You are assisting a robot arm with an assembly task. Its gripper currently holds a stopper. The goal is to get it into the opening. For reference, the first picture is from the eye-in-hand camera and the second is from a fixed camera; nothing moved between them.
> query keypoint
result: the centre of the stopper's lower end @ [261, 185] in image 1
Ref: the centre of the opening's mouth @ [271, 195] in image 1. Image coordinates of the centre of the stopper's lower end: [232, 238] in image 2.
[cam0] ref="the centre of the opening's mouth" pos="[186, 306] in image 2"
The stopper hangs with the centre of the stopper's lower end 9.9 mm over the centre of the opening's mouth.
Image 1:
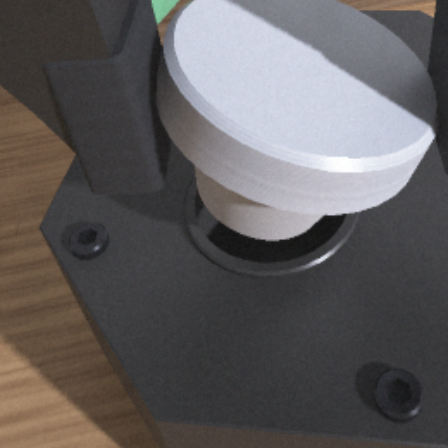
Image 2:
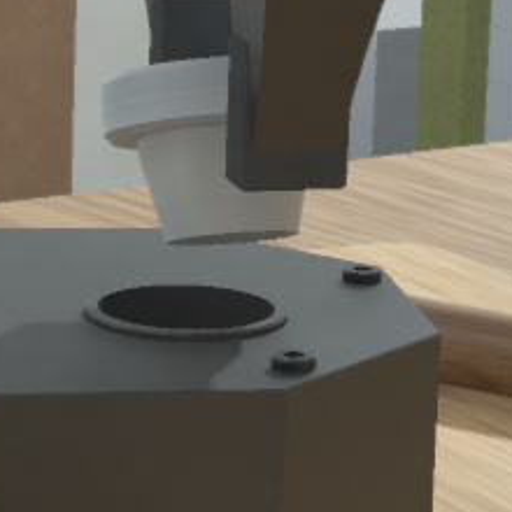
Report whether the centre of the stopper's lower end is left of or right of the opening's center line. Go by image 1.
Left
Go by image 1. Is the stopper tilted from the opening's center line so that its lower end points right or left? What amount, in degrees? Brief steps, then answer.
Lower end at [261, 185]
20 mm back along its center line: [300, 80]
If it were straight, that would be at [247, 78]
The difference has a component of 52.1 px right
At about 8.05 px/mm, that's 52.1 / 8.05 = 6.5 mm
Its upper end leans asin(6.5 / 20) = 19° that way, so its lower end points left
=> Left, 19 deg
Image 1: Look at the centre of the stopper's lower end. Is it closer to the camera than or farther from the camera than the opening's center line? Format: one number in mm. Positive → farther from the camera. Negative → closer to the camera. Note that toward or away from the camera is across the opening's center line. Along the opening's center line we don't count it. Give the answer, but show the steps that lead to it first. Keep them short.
Image 1: lower end at [261, 185], opening at [271, 195]
Image 2: lower end at [232, 238], opening at [186, 306]
Let g be the gap along the axis, d the offset away from image 1's camera, and s the offset to the right in image 1
s ≈ -1.4 mm
In image 1 it looks 1.6 mm out along the axis: 0.64 g + 0.77 d + 0.01 s = 1.6
In image 2 it looks 9.8 mm out along the axis: 0.97 g - 0.09 d + 0.24 s = 9.8
Solving: g = 9.9 mm, d = -6.1 mm
=> -6.1
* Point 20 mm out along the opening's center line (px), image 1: [261, 104]
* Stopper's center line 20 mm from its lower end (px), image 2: [222, 98]
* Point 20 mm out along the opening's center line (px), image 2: [190, 168]
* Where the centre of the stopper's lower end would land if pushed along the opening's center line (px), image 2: [230, 306]
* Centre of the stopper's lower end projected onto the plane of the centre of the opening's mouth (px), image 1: [266, 227]
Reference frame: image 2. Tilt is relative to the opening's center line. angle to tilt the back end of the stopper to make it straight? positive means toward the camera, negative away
+18°
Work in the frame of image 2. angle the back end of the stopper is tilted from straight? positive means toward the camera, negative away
-18°
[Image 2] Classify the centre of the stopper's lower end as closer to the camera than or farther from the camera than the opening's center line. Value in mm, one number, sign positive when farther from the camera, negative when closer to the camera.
0.9
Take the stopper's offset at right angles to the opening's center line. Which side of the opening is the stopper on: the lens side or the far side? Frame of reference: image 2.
the far side
